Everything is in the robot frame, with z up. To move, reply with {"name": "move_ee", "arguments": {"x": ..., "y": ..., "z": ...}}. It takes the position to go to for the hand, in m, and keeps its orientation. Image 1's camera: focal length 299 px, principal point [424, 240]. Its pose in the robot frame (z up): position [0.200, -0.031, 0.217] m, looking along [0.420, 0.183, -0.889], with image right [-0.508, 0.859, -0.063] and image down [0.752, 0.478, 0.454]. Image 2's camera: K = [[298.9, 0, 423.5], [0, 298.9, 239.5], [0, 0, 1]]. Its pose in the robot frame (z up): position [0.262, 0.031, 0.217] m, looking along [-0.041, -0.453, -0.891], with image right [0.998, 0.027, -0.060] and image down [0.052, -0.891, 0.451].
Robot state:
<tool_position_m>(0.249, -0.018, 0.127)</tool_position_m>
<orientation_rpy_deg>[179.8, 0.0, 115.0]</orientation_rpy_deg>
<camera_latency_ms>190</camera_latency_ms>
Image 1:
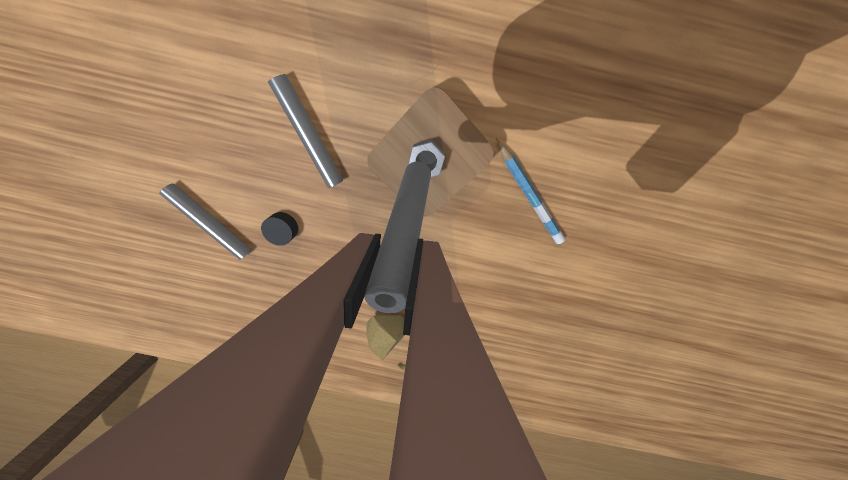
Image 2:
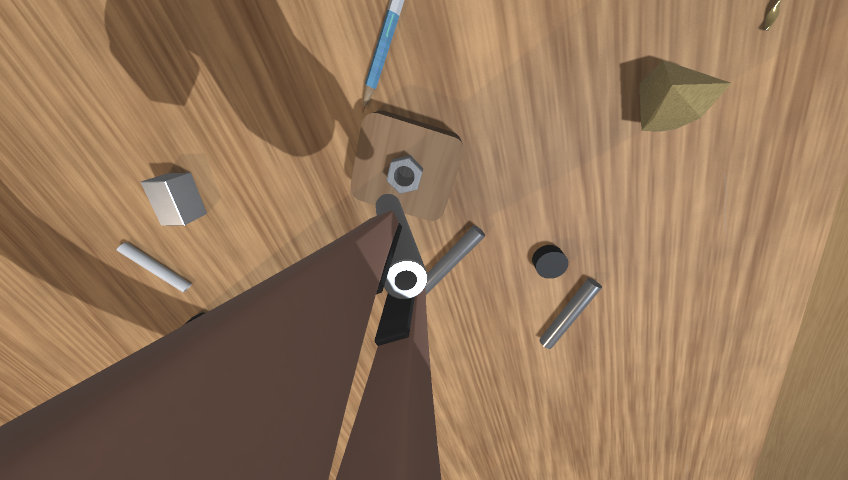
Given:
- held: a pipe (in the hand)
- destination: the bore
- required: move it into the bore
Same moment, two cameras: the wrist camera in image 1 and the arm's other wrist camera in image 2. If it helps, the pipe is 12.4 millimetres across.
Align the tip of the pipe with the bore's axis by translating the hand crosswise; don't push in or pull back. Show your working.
Now at (0.249, -0.018, 0.127)
Move by (0.003, 0.003, 0.000)
x: 0.249 + 0.003 = 0.252
y: -0.018 + 0.003 = -0.015
z: 0.127 + 0.000 = 0.127
=> {"name": "move_ee", "arguments": {"x": 0.252, "y": -0.015, "z": 0.127}}
